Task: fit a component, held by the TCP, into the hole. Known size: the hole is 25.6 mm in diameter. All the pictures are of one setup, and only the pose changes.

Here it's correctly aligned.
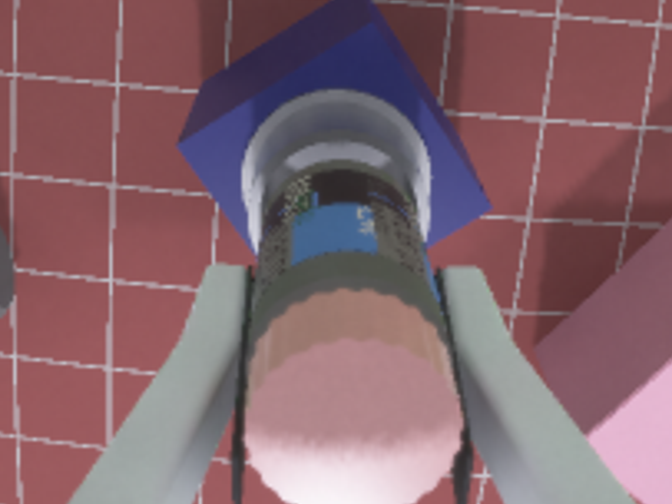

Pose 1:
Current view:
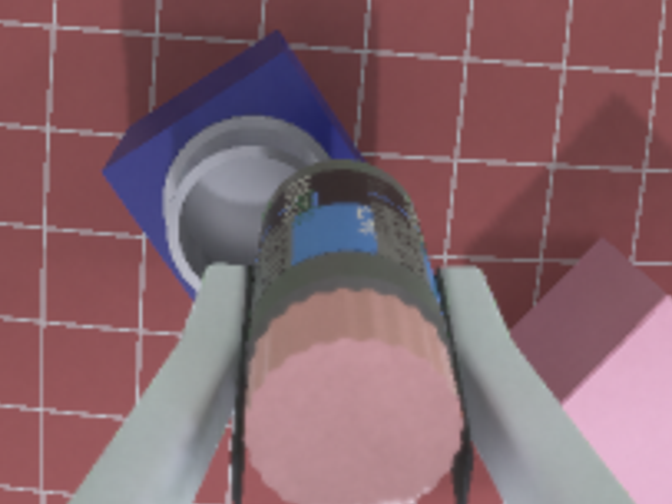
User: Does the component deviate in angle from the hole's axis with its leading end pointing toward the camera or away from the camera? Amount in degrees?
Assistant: 5.4 degrees toward
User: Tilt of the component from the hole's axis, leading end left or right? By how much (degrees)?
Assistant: 4.0 degrees right
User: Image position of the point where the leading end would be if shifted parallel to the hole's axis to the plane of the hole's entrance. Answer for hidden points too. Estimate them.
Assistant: [332, 205]
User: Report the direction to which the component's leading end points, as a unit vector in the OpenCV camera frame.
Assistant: [-0.02, -0.19, 0.98]

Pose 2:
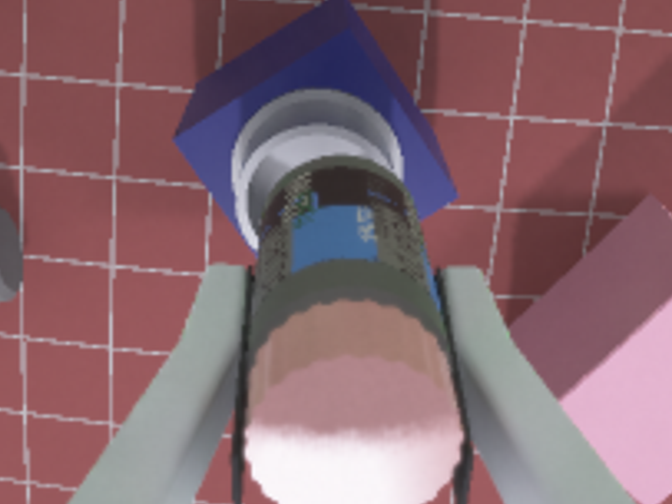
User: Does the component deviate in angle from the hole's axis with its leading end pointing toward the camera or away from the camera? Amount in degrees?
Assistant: 2.6 degrees toward
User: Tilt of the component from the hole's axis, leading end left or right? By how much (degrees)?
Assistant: 0.0 degrees
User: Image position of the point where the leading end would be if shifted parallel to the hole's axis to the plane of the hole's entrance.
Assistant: [335, 172]
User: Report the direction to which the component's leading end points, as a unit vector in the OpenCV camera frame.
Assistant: [-0.02, -0.24, 0.97]

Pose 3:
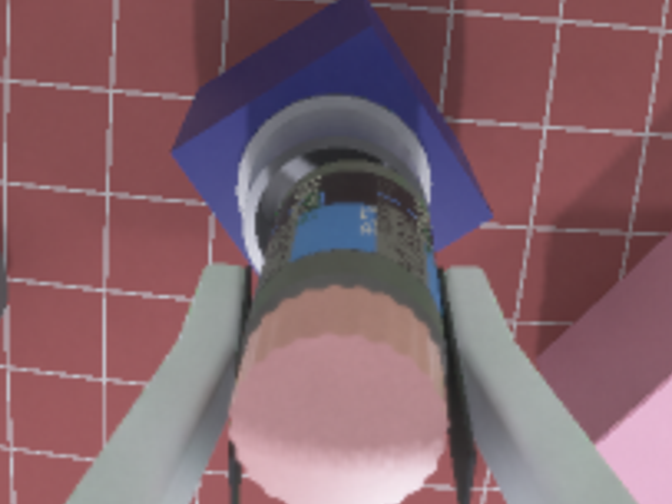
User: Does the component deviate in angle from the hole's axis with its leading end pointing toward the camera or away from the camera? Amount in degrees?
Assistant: 0.5 degrees away
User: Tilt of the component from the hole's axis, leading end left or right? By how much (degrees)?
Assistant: 3.7 degrees right
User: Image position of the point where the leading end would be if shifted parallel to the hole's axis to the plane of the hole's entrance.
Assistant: [353, 228]
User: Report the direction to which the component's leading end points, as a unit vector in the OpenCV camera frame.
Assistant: [0.05, -0.18, 0.98]

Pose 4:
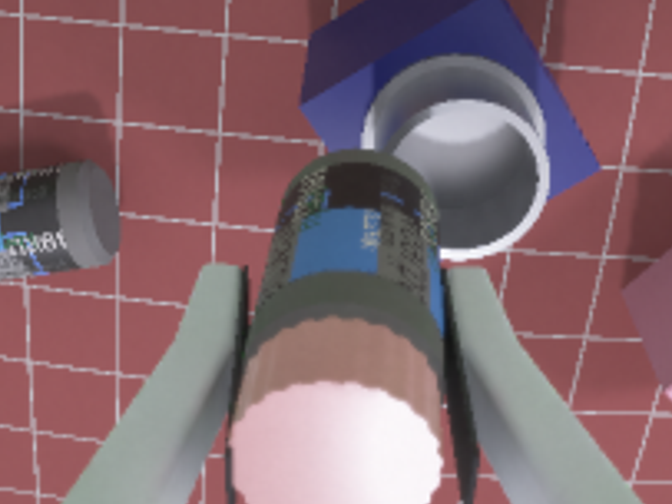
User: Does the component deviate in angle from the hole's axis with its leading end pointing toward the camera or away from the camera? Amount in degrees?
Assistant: 1.0 degrees toward
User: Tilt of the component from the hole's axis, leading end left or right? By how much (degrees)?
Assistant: 2.8 degrees right
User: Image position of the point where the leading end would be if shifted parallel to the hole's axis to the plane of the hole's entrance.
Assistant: [359, 180]
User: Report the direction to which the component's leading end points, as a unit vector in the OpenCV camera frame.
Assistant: [0.07, -0.30, 0.95]
